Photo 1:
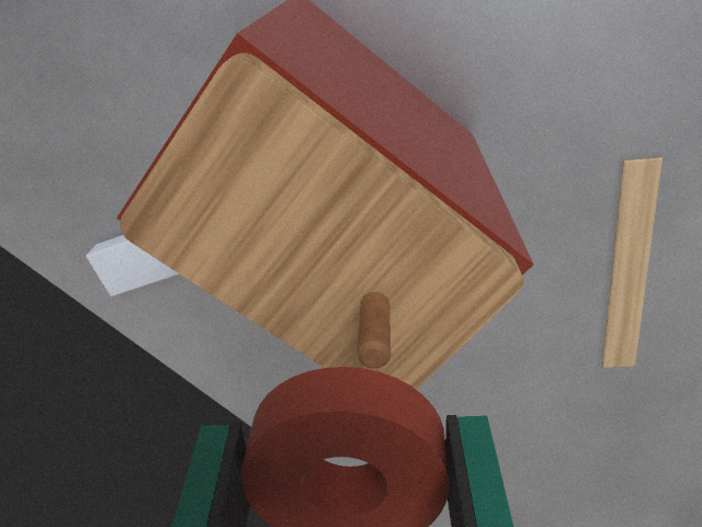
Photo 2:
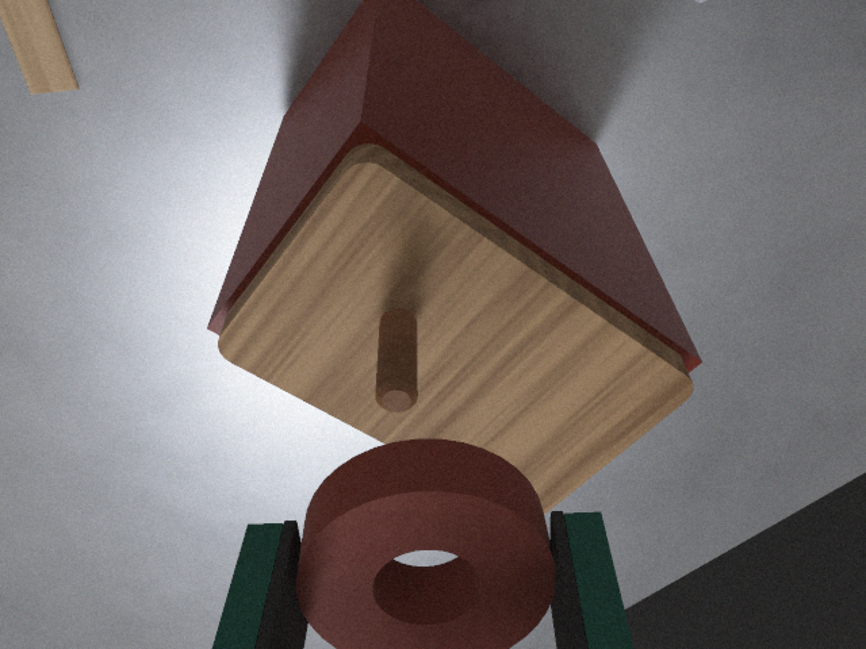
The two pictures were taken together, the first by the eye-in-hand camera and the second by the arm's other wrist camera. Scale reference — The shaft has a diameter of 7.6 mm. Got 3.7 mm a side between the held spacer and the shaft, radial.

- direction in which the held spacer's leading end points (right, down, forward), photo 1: [0.06, -0.53, 0.85]
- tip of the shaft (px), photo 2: (396,401)
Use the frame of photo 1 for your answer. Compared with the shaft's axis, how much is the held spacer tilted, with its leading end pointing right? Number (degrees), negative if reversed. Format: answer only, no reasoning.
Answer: 0.7
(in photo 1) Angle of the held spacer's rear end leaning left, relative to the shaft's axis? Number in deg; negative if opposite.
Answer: 0.7
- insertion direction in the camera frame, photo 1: [0.04, -0.45, 0.89]
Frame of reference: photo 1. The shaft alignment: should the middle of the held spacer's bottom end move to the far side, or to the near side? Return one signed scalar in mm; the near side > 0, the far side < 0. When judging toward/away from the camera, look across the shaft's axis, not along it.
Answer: -1.3
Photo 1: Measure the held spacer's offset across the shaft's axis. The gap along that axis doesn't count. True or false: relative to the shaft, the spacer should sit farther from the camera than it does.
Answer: True
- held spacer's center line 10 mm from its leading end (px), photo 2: (426,584)
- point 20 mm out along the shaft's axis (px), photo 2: (394,486)
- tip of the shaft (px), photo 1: (374,358)
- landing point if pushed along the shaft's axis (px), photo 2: (422,406)
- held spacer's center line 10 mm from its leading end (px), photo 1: (344,483)
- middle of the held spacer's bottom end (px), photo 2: (424,531)
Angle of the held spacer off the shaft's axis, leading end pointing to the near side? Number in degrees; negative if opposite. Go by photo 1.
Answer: 5.0
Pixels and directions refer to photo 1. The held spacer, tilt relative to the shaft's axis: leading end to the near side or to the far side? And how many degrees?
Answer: near side, 5.0°
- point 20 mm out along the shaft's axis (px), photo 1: (373,417)
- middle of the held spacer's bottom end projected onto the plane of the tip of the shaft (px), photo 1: (353,352)
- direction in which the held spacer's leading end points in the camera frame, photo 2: [-0.04, -0.51, 0.86]
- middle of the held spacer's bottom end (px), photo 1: (347,439)
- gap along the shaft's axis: 27.8 mm
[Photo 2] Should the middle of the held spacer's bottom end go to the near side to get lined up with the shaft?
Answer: yes
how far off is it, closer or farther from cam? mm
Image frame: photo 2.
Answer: farther, 1.3 mm
